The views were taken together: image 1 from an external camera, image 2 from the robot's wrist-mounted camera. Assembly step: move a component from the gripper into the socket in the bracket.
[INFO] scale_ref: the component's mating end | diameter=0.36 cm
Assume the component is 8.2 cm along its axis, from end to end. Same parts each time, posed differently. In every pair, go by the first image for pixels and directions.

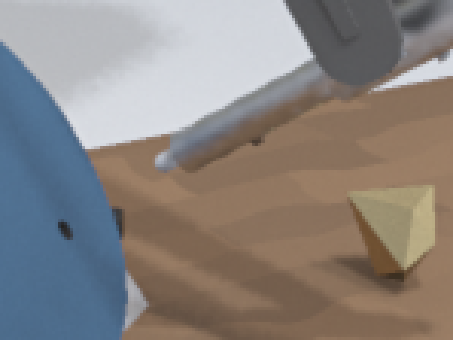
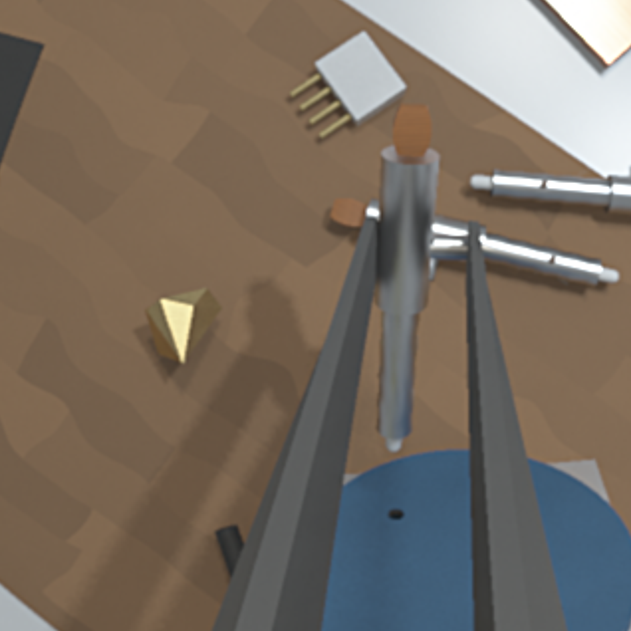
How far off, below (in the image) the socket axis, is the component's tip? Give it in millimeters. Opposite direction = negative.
-1.3

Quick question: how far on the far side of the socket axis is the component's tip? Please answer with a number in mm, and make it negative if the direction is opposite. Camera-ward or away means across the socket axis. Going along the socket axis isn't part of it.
0.0

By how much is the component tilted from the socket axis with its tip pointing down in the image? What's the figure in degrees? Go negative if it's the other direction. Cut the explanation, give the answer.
-3

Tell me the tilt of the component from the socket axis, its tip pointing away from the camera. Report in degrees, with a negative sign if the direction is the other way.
4

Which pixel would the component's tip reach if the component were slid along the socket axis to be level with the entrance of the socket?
(61, 223)

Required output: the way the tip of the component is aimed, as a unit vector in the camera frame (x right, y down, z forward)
[-0.72, 0.35, 0.59]

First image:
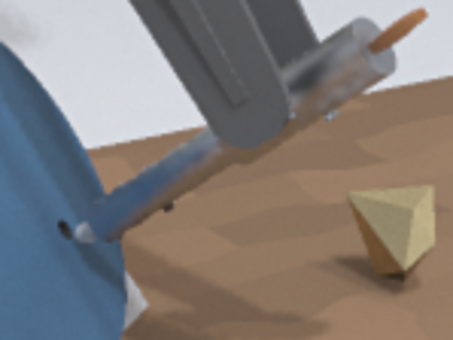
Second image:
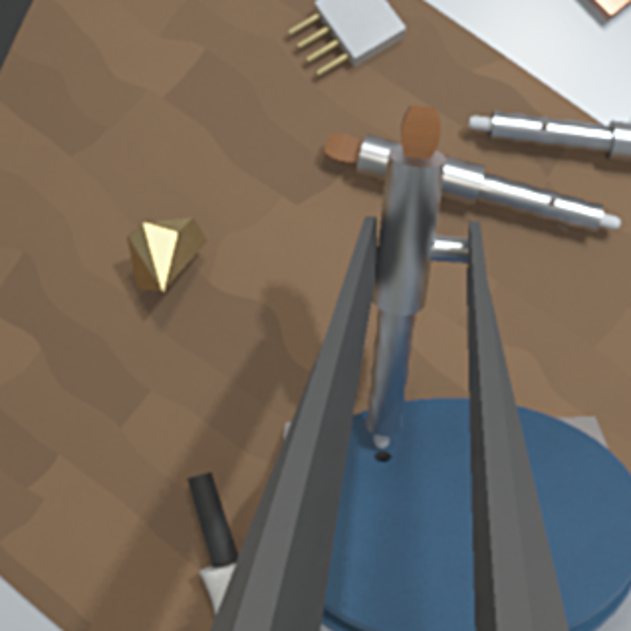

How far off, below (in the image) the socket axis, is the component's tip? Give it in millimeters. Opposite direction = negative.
2.5

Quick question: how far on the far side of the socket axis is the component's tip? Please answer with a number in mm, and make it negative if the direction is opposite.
0.6

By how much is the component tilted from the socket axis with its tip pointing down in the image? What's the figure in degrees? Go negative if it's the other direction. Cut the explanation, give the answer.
2

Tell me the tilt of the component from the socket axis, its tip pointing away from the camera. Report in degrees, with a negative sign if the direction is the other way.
5

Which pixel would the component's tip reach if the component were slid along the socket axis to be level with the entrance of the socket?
(73, 240)

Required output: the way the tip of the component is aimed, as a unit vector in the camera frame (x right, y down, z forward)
[-0.66, 0.41, 0.62]
